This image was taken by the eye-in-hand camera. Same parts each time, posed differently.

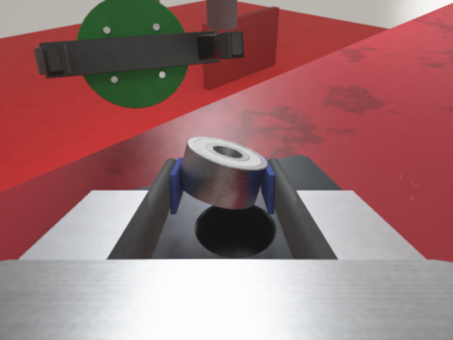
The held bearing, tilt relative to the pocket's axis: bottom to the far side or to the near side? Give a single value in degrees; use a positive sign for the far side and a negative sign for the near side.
-15
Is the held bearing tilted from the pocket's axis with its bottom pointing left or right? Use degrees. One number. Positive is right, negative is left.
-15
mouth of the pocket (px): (235, 227)
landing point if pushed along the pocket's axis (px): (217, 226)

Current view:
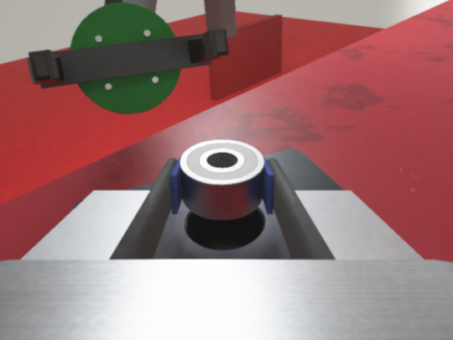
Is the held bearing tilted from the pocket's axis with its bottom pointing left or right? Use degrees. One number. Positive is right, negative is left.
-3
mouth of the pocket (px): (224, 220)
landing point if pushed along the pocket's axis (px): (224, 223)

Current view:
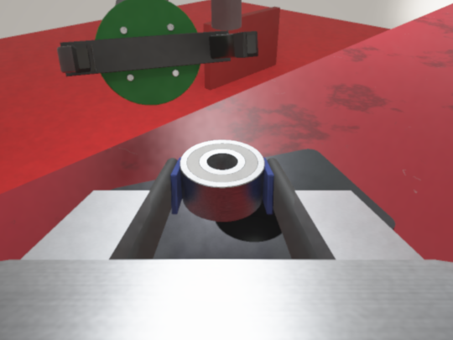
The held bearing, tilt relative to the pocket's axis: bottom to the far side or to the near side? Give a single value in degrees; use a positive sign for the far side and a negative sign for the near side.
0
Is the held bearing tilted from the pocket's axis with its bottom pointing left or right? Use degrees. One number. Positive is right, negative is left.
0
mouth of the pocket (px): (251, 214)
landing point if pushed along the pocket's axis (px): (222, 231)

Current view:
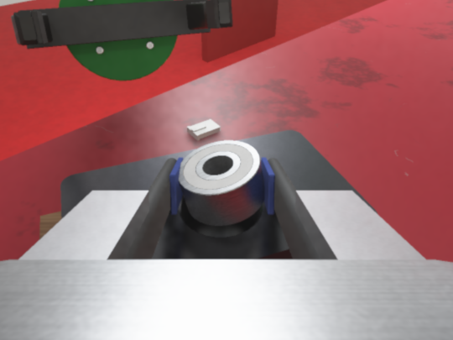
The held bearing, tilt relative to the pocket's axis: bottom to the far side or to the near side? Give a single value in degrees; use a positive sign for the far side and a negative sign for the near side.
0
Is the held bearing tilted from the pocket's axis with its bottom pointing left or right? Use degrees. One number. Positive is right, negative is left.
12
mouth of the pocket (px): (220, 205)
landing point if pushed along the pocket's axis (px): (226, 205)

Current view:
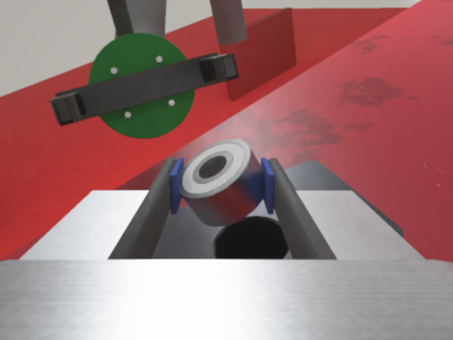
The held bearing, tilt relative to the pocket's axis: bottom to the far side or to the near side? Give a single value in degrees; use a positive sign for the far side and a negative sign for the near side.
3
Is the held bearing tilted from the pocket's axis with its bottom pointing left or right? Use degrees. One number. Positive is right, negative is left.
18
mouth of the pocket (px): (251, 241)
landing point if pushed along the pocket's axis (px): (242, 245)

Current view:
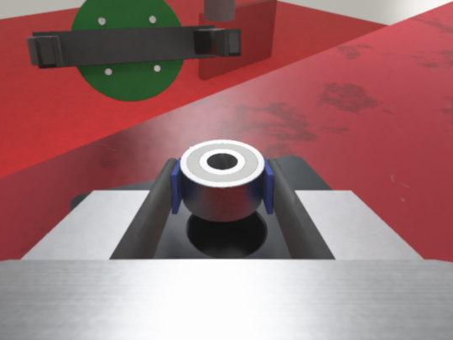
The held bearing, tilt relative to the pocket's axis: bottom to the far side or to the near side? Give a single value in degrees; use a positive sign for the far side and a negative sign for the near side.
-1
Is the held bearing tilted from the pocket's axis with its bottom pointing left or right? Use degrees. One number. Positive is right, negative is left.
2
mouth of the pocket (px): (226, 227)
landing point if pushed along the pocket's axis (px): (220, 225)

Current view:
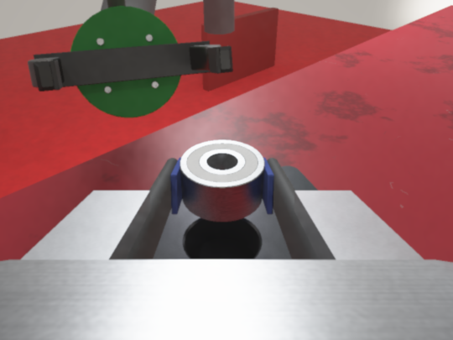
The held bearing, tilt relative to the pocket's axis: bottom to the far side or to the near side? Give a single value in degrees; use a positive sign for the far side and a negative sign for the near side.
0
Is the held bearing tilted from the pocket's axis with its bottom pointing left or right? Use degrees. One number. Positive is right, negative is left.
0
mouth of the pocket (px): (222, 239)
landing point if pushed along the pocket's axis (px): (222, 239)

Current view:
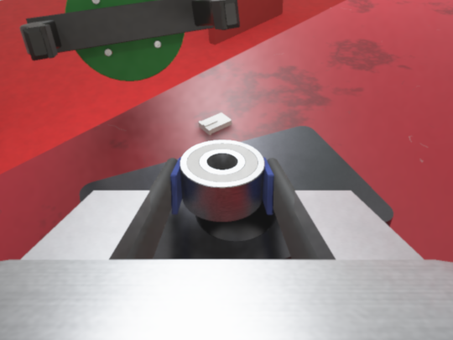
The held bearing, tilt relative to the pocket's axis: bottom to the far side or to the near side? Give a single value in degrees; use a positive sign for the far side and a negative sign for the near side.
-7
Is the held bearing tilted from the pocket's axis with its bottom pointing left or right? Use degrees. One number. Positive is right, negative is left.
-3
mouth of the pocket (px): (236, 208)
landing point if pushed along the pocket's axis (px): (223, 210)
